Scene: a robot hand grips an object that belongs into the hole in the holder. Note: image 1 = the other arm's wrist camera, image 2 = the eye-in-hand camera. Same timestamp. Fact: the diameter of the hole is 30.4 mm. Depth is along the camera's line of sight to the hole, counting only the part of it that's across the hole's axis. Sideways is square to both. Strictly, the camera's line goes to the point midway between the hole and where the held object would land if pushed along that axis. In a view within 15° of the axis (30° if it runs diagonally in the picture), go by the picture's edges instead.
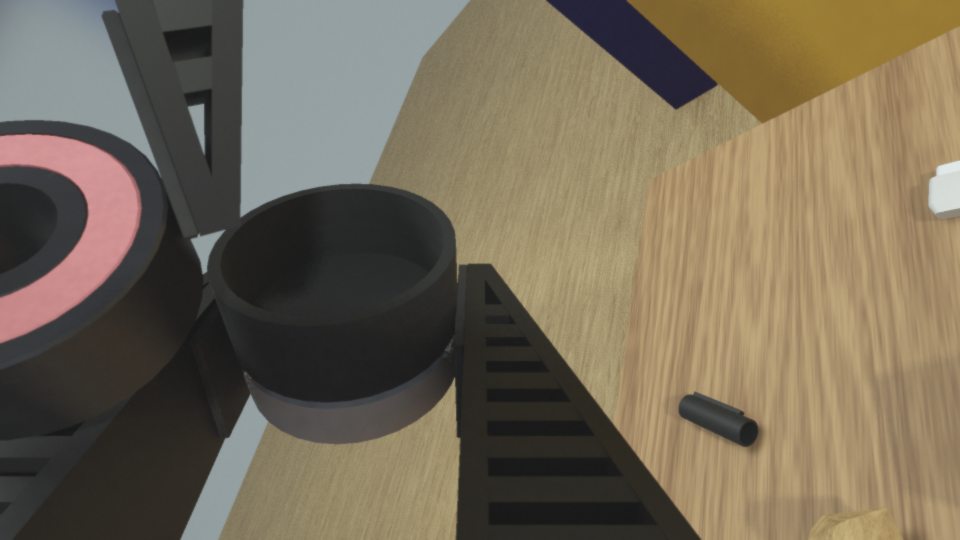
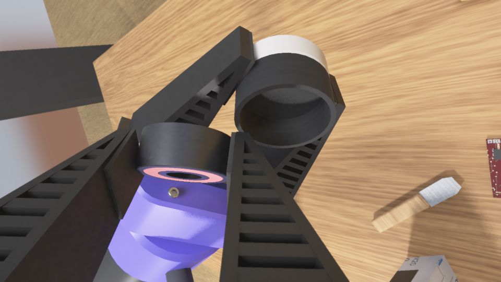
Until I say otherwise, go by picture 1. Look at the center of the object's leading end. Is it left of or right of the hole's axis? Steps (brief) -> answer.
Leading end at (55, 303), hole at (335, 242)
Gap along the axis ≈ 5.4 mm
Pushed straight in, it lands at (76, 339)
Its miss has a component of 273.7 px left
Scale that way ≈ 8.62 px/mm
Offset = 273.7 / 8.62 = 31.8 mm
Final answer: Left
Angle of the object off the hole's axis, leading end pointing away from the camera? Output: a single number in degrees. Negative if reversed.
+18
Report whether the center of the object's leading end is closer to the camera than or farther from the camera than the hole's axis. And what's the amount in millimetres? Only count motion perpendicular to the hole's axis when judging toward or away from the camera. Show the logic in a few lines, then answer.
Picture 1: leading end at (55, 303), hole at (335, 242)
Picture 2: leading end at (189, 138), hole at (284, 120)
Let g be the gap along the axis, d the offset away from picture 1's camera, and s the offset to the right in picture 1
s ≈ -31.7 mm
In picture 1 it looks -1.5 mm out along the axis: 0.83 g + 0.54 d + 0.13 s = -1.5
In picture 2 it looks 3.5 mm out along the axis: 0.78 g - 0.62 d + 0.09 s = 3.5
Solving: g = 5.4 mm, d = -3.5 mm
Final answer: Closer, 3.5 mm
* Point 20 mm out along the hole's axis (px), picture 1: (309, 104)
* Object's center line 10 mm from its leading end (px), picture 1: (2, 248)
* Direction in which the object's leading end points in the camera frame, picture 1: [-0.12, 0.57, 0.81]
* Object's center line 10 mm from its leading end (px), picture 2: (185, 167)
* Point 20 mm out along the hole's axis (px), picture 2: (287, 173)
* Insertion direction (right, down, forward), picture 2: [0.01, -0.82, 0.57]
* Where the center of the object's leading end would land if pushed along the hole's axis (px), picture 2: (191, 125)
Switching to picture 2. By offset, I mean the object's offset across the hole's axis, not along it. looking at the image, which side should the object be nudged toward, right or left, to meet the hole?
right
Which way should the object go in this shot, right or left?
It should go right.
